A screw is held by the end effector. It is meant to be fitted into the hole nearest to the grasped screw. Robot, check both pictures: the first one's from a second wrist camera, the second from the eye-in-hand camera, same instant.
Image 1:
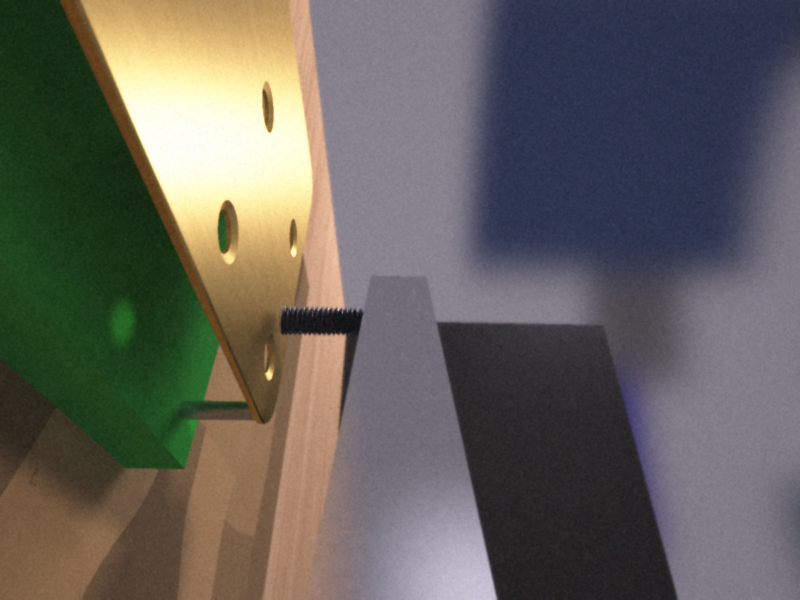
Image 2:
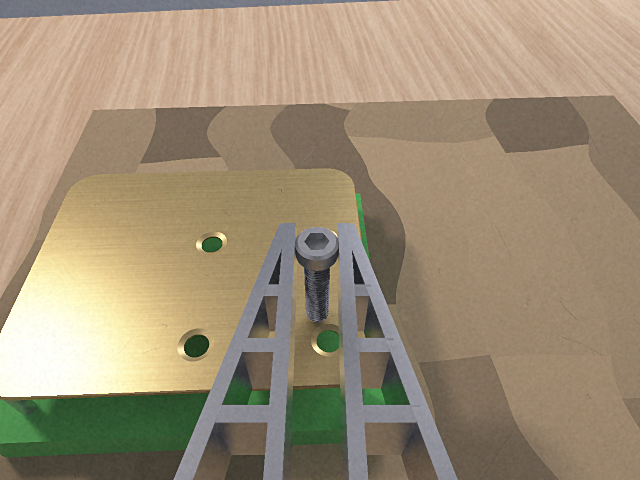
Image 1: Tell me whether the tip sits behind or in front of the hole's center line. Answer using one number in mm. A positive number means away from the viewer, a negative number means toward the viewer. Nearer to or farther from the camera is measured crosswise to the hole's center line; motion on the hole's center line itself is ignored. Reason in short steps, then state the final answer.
Image 1: tip at (282, 320), hole at (270, 356)
Image 2: tip at (317, 312), hole at (328, 339)
Let g be the gap along the axis, d the offset away from image 1's camera, and s the offset downward in image 1
s ≈ -9.6 mm
In image 1 it looks 2.6 mm out along the axis: 0.97 g + 0.23 d + 0.01 s = 2.6
In image 2 it looks -4.3 mm across the axis (right is positive): 0.78 d + 0.63 s = -4.3
Solving: g = 2.2 mm, d = 2.2 mm
So: 2.2
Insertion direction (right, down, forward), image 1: [-1.00, -0.02, -0.02]
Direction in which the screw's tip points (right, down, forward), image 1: [-1.00, -0.02, -0.02]
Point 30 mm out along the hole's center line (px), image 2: (330, 288)
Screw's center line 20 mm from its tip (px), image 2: (317, 278)
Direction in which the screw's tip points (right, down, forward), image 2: [0.00, 0.66, 0.75]
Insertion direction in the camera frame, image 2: [0.00, 0.66, 0.75]
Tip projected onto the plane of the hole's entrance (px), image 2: (317, 316)
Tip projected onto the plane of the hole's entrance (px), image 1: (273, 320)
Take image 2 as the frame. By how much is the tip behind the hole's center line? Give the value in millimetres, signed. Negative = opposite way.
9.0
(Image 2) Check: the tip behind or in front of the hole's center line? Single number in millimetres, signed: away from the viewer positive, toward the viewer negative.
9.0
